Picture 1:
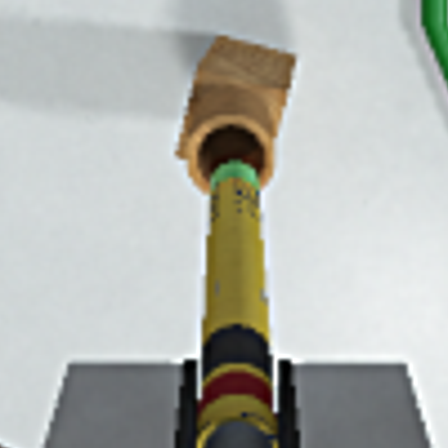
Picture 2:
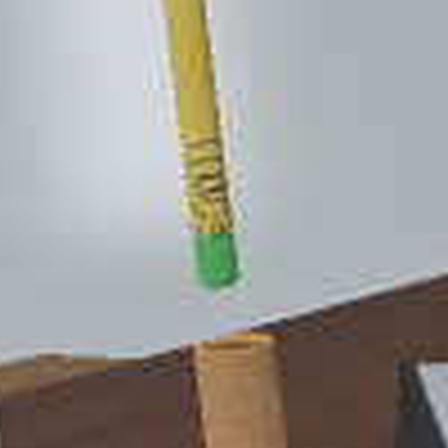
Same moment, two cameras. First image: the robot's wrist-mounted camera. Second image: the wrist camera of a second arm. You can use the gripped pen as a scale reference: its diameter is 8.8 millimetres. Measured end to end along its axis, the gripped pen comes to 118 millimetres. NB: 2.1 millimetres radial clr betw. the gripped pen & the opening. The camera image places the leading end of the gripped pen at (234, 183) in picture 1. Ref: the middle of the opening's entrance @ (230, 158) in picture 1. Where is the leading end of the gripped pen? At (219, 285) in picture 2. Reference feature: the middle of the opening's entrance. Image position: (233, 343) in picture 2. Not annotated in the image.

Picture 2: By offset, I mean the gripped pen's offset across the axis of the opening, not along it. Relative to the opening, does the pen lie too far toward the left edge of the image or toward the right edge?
It lies too far toward the left edge.
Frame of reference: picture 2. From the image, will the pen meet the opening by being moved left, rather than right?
No
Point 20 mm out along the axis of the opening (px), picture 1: (230, 186)
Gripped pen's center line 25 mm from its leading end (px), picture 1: (234, 224)
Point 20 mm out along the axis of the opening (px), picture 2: (222, 251)
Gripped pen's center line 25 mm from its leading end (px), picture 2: (204, 168)
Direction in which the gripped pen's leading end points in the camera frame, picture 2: [0.13, 0.98, 0.17]
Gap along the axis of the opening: 13 mm
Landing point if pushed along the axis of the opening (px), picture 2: (226, 344)
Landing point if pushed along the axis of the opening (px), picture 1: (234, 166)
